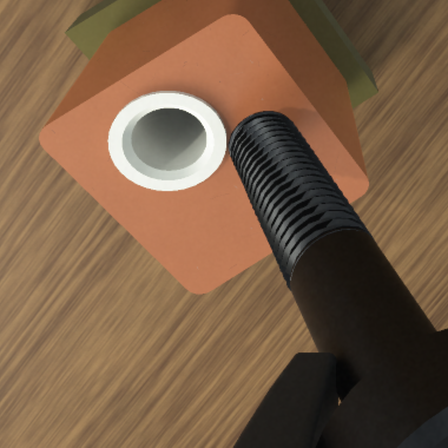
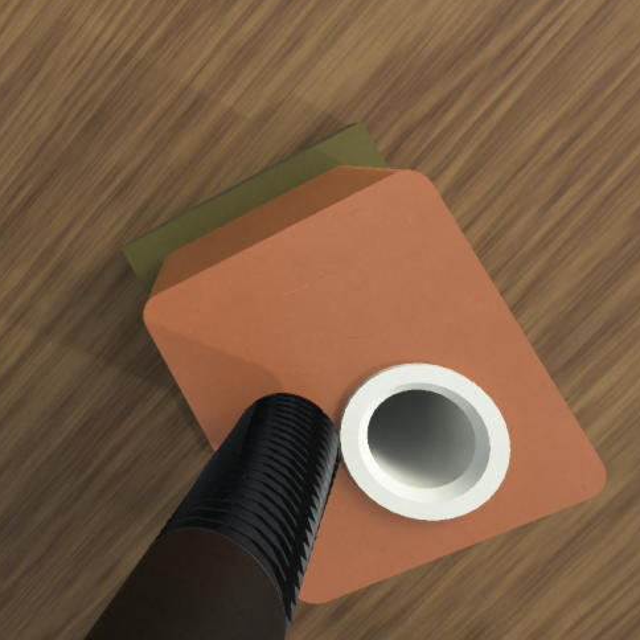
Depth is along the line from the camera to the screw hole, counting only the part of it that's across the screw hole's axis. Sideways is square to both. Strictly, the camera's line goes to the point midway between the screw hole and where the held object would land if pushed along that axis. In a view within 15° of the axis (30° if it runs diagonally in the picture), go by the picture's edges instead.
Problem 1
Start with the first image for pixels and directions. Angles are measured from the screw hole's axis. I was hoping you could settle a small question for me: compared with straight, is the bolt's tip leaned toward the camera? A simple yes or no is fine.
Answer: No
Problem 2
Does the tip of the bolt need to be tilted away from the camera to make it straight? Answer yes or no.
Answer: no
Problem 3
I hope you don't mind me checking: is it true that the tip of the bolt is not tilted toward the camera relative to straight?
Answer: Yes
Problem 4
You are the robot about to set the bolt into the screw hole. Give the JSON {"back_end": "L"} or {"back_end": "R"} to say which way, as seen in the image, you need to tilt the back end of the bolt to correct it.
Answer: {"back_end": "L"}
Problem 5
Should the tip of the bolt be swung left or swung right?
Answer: It should be swung right.
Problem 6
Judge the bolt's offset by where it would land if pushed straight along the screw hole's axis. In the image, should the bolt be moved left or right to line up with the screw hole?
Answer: Left
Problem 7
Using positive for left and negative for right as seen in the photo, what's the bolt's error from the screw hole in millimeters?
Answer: -25.1 mm
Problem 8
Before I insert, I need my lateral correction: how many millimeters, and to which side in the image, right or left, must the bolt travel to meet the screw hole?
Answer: 25.1 mm, left
